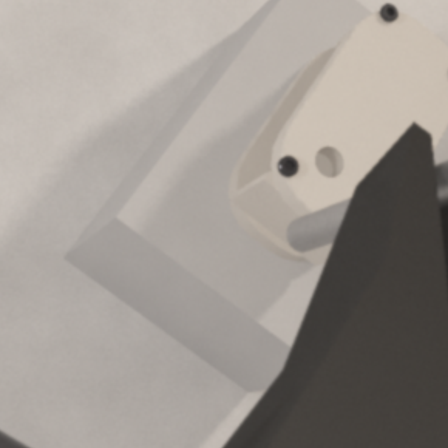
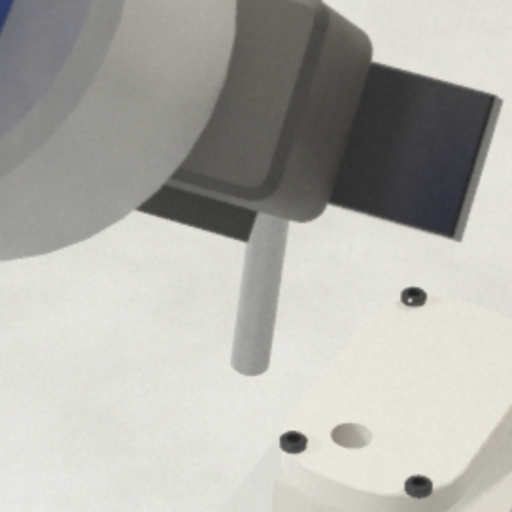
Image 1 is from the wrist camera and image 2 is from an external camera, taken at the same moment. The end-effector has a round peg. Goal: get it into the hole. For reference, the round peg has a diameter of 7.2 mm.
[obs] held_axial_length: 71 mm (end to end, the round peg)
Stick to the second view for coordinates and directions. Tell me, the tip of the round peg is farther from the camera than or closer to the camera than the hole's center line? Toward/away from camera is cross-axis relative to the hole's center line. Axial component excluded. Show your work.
The second view: tip at (249, 366), hole at (351, 435)
The first view: tip at (300, 235), hole at (329, 161)
Let g be the gap along the axis, d the offset away from the second view's camera, and s the offset to the right in the second view
s ≈ -20.5 mm
In the second view it looks 10.8 mm out along the axis: 0.79 g + 0.61 d + 0.01 s = 10.8
In the first view it looks 10.3 mm across the axis (down is positive): -0.75 d + 0.67 s = 10.3
Solving: g = 38.7 mm, d = -32.0 mm
Answer: closer
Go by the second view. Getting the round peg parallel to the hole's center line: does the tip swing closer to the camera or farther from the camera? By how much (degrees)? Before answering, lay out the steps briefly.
Tip at (249, 366)
30 mm back along its center line: (267, 234)
If it were straight, that would be at (259, 231)
The difference has a component of 2.0 px closer to the camera
At about 3.15 px/mm, that's 2.0 / 3.15 = 0.6 mm
Its tail end leans asin(0.6 / 30) = 1° that way, so its tip points farther from the camera
Answer: 1 degree closer
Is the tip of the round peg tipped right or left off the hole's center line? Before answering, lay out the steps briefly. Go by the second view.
Tip at (249, 366)
30 mm back along its center line: (267, 234)
If it were straight, that would be at (259, 231)
The difference has a component of 8.6 px right
At about 5.6 px/mm, that's 8.6 / 5.6 = 1.5 mm
Its tail end leans asin(1.5 / 30) = 3° that way, so its tip points left
Answer: left
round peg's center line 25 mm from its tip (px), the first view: (358, 214)
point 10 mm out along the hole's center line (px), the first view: (346, 152)
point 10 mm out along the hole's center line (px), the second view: (355, 395)
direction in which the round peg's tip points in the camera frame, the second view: [-0.14, 0.85, 0.51]
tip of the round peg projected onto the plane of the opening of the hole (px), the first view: (234, 266)
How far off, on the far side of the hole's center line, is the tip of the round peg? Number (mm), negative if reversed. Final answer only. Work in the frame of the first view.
-36.3
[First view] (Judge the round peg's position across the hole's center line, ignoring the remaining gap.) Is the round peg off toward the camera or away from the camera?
toward the camera
